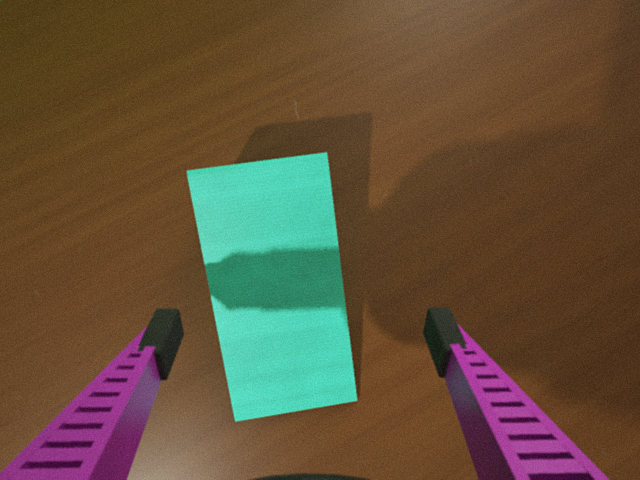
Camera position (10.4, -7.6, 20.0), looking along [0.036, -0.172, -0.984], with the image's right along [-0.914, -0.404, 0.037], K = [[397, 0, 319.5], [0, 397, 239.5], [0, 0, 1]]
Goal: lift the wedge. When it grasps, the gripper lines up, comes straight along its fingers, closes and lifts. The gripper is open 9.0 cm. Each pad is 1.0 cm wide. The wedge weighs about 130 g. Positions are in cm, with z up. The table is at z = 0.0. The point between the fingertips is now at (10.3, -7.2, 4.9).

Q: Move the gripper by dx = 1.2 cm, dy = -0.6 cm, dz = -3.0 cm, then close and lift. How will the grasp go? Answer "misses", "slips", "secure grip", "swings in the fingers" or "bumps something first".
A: secure grip

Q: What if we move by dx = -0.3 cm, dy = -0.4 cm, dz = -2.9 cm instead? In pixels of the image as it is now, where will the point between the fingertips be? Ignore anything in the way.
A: (315, 314)

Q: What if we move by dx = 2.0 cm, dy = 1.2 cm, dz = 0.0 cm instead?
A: (241, 329)
